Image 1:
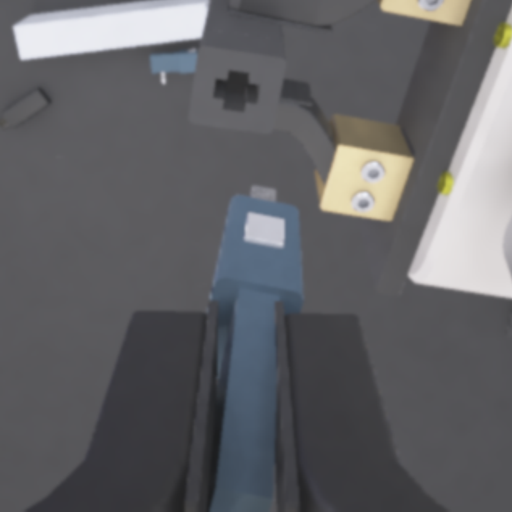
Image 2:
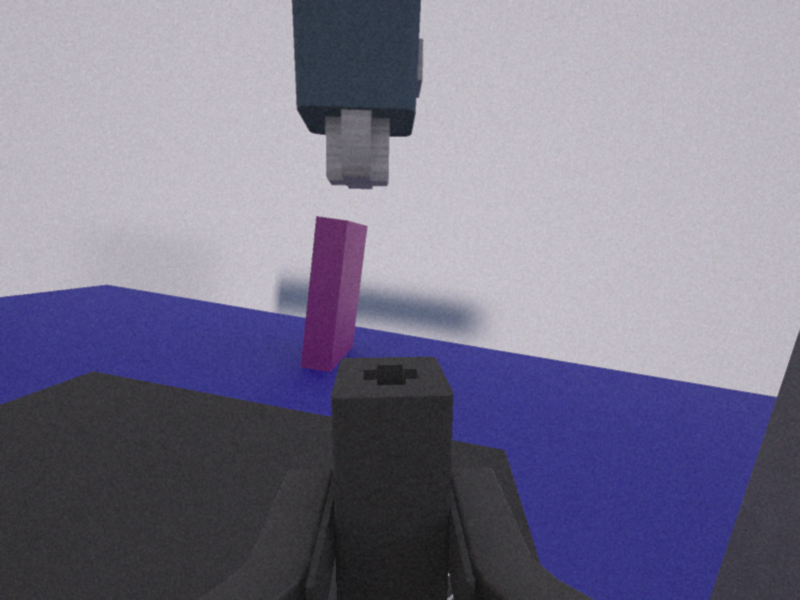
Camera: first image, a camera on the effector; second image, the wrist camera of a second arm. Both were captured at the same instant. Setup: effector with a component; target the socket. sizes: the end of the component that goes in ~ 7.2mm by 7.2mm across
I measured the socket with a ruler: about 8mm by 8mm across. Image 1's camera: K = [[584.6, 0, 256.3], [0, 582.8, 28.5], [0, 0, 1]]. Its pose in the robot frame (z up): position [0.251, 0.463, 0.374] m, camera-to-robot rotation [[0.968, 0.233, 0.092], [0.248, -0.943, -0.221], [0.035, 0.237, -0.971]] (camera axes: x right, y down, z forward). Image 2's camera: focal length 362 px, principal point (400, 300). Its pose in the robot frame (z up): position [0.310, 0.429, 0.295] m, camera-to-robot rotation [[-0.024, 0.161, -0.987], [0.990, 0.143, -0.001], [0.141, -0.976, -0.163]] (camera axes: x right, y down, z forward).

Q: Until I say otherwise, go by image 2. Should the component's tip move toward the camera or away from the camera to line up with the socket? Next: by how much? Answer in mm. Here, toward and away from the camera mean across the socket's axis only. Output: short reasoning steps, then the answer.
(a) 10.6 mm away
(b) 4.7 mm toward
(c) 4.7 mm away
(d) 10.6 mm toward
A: Image 2: tip at (358, 183), socket at (390, 374)
Image 1: tip at (259, 207), socket at (236, 91)
Let g be the gap along the axis, d the offset away from image 2's camera, and s the offset to the right in image 2
s ≈ -4.0 mm
In image 2 it looks 22.4 mm out along the axis: 0.93 g + 0.36 d + 0.01 s = 22.4
In image 1 it looks 4.3 mm across the axis (right is positive): -1.0 d + 0.09 s = 4.3
Solving: g = 25.9 mm, d = -4.7 mm
Answer: c

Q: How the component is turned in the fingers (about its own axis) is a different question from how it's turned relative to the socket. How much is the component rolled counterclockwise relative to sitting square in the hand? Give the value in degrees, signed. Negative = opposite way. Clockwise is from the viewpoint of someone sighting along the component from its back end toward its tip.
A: -10

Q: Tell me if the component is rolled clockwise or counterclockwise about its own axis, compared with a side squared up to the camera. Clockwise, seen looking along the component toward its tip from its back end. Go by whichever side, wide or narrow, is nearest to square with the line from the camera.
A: clockwise

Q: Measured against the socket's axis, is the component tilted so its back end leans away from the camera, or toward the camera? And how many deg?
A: away, 4°
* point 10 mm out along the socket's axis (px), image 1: (234, 120)
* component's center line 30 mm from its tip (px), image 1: (241, 413)
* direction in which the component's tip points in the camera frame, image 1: [0.06, -0.34, 0.94]
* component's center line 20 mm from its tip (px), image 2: (359, 3)
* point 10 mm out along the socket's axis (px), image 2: (390, 306)
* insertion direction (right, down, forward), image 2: [0.00, 0.99, 0.16]
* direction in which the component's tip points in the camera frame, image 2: [-0.01, 1.00, 0.10]
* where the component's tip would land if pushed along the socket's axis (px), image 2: (361, 387)
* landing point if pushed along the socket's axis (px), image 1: (258, 114)

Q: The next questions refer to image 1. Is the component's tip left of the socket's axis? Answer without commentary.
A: no
